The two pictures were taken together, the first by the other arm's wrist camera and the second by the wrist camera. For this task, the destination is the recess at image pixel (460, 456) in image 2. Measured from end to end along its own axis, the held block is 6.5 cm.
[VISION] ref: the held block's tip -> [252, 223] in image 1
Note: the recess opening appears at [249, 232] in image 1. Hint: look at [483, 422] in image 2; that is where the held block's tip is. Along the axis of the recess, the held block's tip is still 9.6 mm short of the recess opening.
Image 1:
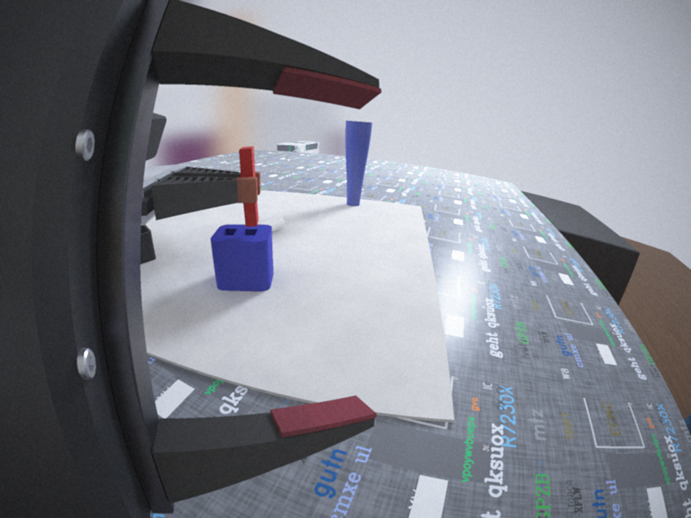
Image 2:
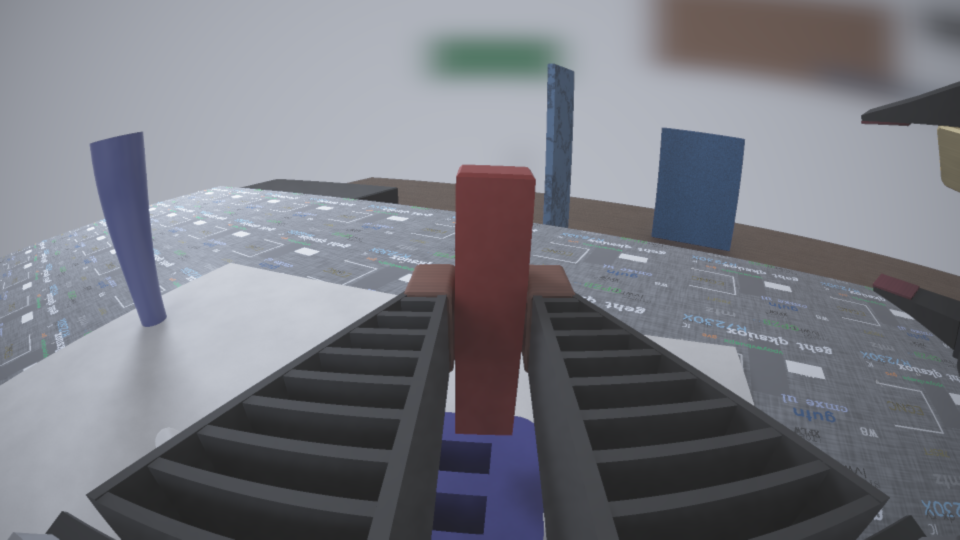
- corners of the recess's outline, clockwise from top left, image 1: [245, 228], [257, 228], [254, 235], [241, 235]
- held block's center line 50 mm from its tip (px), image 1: [247, 165]
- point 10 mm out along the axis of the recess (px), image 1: [249, 221]
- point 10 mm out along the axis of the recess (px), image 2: [459, 430]
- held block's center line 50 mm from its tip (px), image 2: [492, 242]
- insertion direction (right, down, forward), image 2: [0.00, 0.93, 0.37]
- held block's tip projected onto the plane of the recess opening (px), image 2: [483, 448]
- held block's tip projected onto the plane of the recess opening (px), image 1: [252, 234]

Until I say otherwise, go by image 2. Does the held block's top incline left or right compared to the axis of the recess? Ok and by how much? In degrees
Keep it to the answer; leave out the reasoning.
right, 1.6°

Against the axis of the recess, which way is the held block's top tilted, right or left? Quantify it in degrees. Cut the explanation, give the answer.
right, 1.6°

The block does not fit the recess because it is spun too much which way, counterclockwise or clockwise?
counterclockwise

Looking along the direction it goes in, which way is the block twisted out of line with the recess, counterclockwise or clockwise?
It's twisted 3.9° counterclockwise out of line.

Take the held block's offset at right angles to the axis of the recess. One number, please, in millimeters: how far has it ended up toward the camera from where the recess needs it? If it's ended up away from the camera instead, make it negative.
-3.1 mm

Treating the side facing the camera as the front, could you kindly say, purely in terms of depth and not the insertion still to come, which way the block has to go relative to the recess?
Toward the front

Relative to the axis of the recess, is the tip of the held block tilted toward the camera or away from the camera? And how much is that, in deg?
away, 2.7°
